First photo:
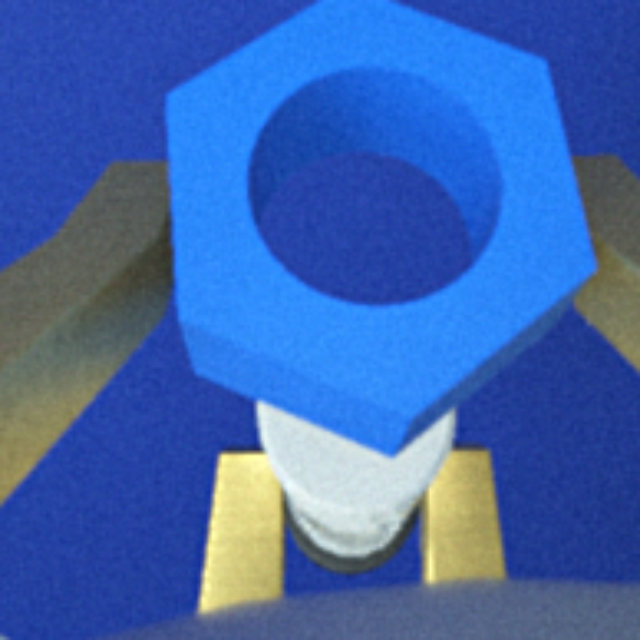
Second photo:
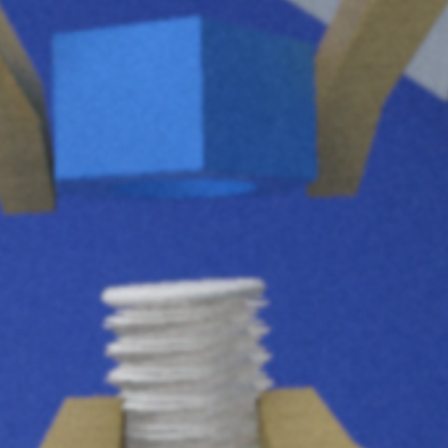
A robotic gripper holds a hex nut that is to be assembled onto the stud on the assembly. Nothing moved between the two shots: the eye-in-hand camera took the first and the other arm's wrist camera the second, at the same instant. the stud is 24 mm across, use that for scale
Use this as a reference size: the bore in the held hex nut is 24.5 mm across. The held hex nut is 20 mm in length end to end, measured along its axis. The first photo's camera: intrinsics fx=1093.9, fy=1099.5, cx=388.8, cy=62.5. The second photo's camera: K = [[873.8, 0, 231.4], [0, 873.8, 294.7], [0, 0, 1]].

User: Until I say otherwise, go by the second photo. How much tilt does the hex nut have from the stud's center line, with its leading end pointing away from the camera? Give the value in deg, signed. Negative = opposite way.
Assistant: -2.5
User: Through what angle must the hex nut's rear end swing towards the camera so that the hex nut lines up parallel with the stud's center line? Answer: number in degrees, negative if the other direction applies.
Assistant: +2.5
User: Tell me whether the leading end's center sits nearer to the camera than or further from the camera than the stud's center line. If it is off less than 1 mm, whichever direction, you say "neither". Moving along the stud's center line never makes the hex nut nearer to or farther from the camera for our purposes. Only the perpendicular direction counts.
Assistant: further
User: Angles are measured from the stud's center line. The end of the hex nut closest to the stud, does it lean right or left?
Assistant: It leans left.
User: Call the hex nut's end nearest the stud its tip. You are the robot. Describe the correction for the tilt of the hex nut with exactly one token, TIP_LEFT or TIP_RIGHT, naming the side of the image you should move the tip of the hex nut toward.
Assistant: TIP_RIGHT
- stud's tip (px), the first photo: [357, 408]
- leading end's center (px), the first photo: [363, 251]
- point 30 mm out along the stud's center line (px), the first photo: [361, 354]
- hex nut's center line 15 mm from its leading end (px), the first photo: [372, 201]
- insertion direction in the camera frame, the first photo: [-0.04, 0.45, 0.89]
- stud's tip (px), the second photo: [184, 285]
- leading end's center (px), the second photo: [180, 188]
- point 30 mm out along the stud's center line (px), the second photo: [170, 72]
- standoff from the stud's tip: 14.7 mm
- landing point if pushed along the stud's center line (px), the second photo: [185, 281]
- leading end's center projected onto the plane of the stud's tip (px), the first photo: [361, 287]
